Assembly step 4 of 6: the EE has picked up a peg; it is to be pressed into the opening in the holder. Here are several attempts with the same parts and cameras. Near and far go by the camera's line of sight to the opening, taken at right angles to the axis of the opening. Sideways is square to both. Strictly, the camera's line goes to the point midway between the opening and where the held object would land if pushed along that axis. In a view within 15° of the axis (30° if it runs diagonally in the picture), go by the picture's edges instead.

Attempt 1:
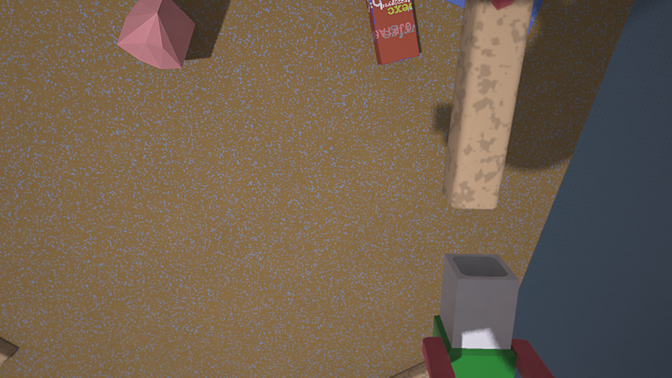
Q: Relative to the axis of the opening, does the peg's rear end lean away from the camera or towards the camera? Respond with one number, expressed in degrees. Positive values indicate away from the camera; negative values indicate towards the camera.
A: -5
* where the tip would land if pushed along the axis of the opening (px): (462, 265)
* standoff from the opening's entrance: 21 mm

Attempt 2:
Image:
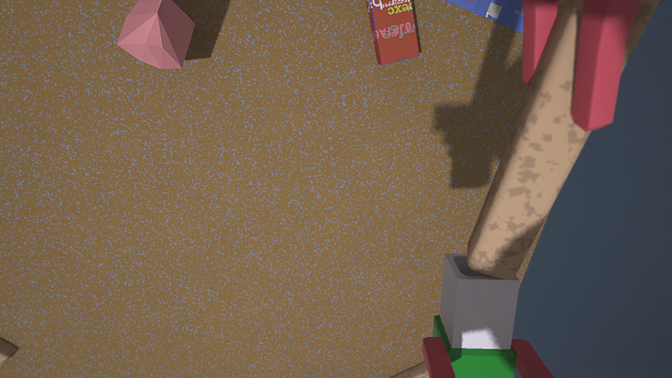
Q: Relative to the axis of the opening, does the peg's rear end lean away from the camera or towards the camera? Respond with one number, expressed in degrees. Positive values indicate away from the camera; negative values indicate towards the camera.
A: -16
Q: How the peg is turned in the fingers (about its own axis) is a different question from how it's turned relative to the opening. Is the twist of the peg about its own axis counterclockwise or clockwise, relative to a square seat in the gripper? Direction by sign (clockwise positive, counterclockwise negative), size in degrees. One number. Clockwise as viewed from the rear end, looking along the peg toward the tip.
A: 22
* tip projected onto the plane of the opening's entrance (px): (488, 271)
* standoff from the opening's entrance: 4 mm

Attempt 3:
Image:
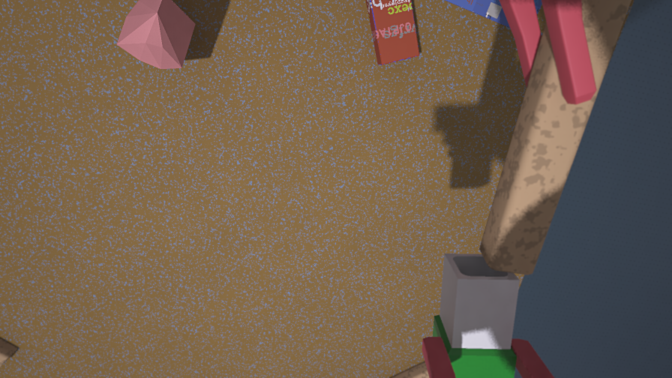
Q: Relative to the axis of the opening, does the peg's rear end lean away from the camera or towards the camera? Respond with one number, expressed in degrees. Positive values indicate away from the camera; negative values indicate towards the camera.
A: -3
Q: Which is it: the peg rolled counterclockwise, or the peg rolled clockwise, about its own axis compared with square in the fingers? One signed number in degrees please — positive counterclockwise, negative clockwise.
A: 0
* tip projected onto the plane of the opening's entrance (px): (503, 266)
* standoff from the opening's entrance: 2 mm

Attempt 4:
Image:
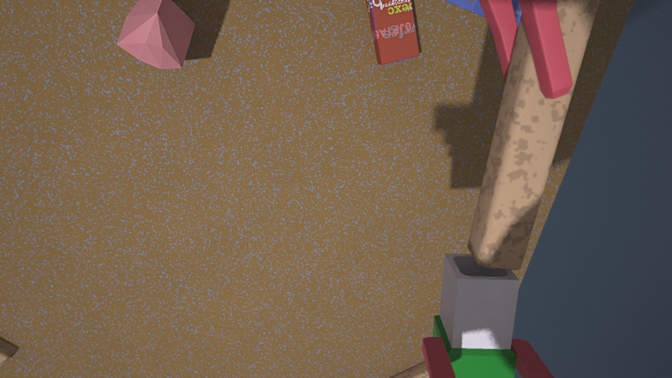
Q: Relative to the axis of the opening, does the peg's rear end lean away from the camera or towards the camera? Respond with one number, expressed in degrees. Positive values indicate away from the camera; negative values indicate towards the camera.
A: -3
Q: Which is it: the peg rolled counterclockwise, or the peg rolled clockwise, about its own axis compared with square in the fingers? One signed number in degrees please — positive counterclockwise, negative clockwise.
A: 0
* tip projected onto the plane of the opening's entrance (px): (491, 266)
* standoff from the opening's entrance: 3 mm

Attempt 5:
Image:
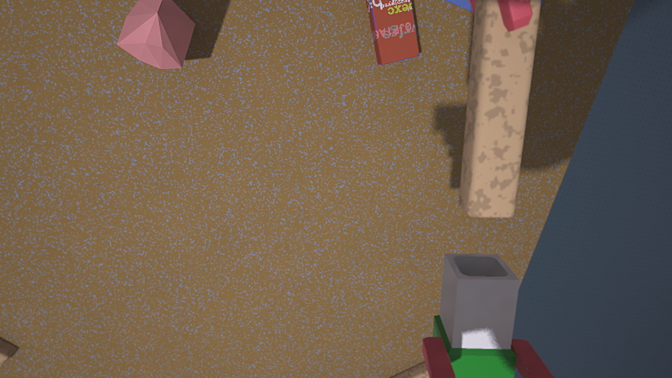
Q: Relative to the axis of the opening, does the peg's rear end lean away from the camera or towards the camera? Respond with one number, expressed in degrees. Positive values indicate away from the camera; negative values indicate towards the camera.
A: 0
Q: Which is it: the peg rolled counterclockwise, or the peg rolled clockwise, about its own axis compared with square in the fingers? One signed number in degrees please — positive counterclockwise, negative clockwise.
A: 0
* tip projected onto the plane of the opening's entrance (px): (479, 265)
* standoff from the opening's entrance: 18 mm

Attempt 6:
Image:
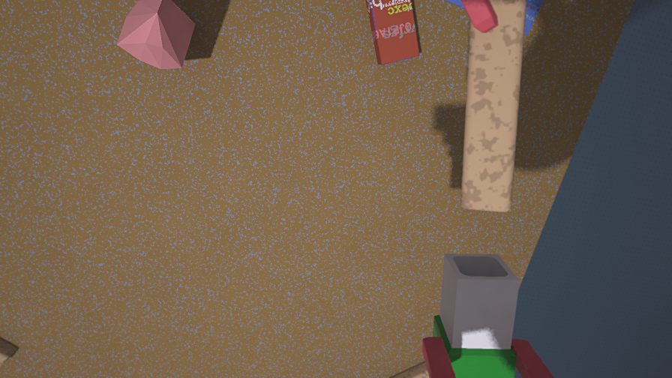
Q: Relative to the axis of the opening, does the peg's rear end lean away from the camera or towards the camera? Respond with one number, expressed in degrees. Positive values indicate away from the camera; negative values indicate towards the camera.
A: 4
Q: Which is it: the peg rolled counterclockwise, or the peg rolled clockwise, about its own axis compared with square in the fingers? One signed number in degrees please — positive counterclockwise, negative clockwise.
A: 9
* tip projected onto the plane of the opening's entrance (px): (479, 266)
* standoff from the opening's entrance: 19 mm

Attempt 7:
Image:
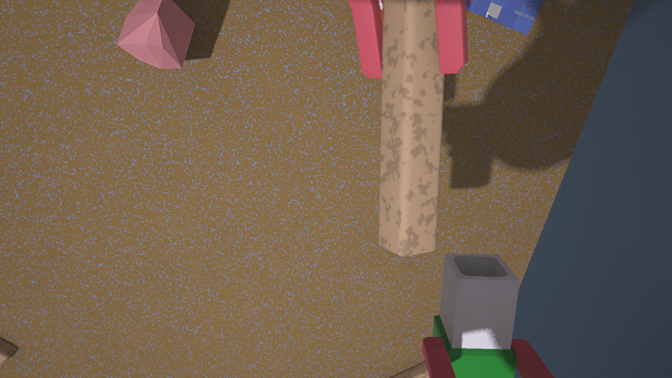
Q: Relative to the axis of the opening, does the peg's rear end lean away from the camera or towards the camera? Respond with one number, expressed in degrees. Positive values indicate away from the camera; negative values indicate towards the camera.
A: 5
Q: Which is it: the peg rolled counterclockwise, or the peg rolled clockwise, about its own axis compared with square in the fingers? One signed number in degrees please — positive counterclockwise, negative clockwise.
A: -31
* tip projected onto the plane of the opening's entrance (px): (405, 271)
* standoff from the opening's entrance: 8 mm

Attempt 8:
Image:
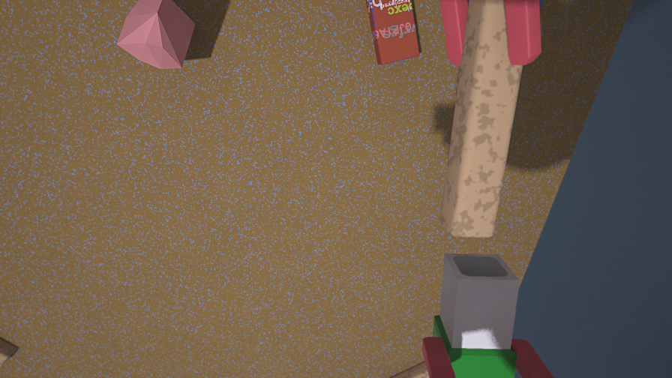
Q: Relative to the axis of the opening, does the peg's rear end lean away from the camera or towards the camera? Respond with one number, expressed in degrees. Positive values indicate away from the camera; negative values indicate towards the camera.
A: 1
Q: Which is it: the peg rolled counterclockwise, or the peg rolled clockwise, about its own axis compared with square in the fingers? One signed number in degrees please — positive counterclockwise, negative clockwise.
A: -23
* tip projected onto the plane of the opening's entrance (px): (462, 260)
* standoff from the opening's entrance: 10 mm
